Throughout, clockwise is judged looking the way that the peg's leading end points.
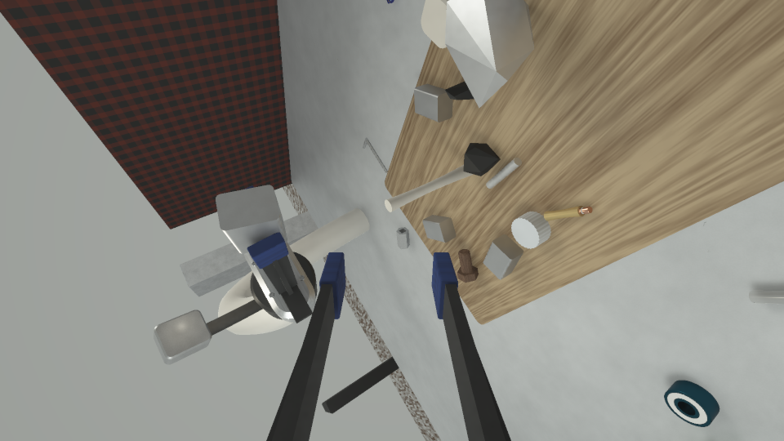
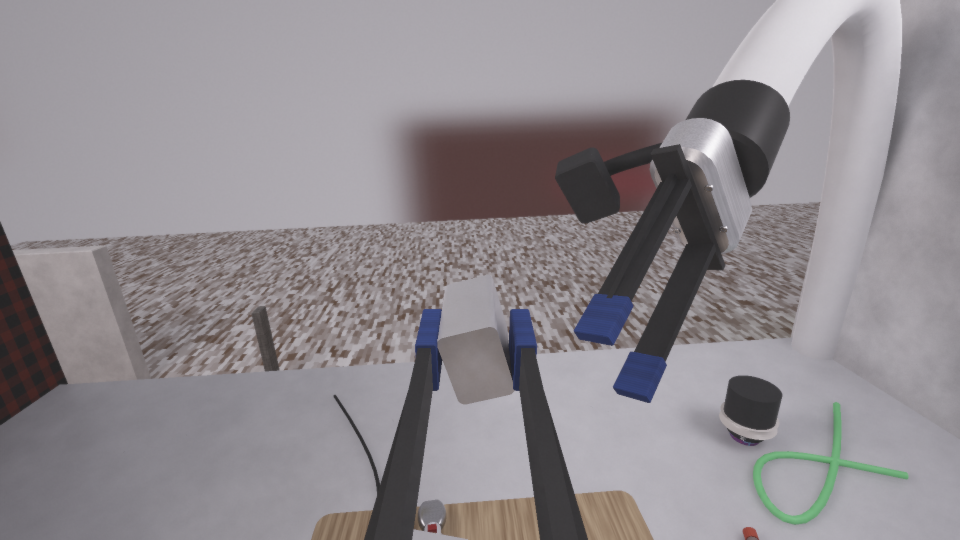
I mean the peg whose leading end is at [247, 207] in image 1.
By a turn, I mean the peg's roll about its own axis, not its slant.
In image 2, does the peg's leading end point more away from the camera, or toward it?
Away
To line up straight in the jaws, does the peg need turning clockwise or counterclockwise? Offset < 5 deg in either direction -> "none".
Clockwise
